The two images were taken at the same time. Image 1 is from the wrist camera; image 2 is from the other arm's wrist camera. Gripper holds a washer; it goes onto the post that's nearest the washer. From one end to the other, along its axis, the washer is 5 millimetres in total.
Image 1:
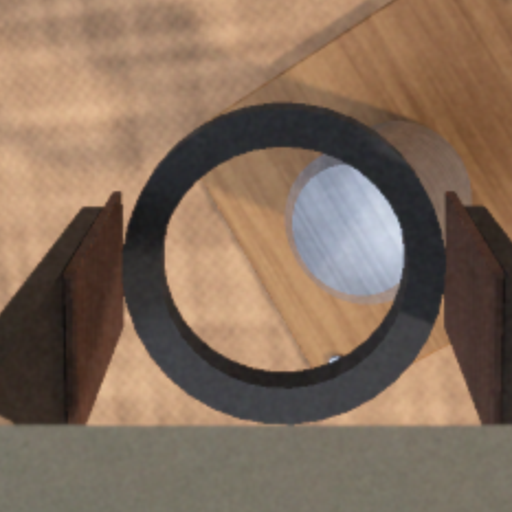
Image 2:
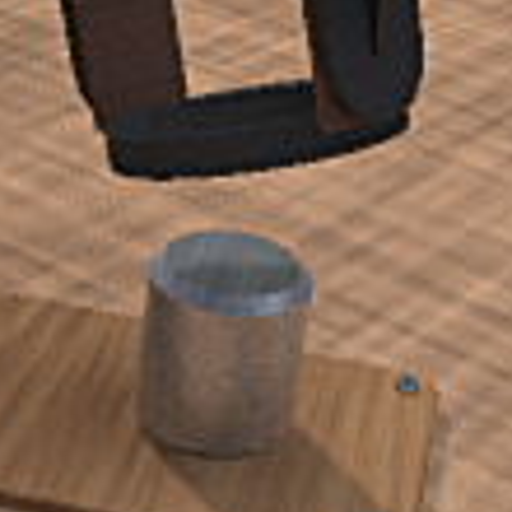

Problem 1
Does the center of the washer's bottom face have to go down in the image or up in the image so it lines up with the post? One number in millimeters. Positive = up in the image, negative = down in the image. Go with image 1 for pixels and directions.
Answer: -1.5
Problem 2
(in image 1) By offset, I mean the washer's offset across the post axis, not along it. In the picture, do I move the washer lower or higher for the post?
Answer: Move it lower in the picture.
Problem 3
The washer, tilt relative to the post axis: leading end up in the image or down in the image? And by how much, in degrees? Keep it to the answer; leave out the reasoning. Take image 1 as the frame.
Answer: 0°
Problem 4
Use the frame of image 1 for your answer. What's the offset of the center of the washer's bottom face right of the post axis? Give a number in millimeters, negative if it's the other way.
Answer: -3.2
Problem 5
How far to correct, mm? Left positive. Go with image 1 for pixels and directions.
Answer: -3.2 mm
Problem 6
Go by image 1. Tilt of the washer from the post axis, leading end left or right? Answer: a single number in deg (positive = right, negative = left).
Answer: -22
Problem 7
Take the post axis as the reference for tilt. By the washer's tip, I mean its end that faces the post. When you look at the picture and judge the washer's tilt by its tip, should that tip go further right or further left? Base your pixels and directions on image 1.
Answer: The tip should go further right.
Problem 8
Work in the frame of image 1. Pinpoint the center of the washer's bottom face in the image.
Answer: (283, 256)
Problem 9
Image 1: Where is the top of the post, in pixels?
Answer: (354, 230)
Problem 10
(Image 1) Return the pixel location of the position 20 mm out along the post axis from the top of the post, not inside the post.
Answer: (306, 270)
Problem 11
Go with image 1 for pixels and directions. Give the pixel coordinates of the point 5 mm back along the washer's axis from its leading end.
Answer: (283, 268)
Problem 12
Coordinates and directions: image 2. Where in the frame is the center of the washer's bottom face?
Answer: (259, 145)
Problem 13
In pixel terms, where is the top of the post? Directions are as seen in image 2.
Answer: (232, 261)
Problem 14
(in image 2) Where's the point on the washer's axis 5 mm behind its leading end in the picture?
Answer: (253, 108)
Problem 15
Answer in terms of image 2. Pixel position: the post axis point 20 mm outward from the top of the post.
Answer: (249, 133)
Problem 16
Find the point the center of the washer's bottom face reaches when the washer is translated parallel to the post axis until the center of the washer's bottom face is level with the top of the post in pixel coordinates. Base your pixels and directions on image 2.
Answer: (242, 274)
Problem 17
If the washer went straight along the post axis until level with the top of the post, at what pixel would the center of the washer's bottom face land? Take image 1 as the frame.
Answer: (333, 217)
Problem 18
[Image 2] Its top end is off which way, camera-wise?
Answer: Away from the camera.
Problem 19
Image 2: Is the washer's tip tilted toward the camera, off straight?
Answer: Yes.
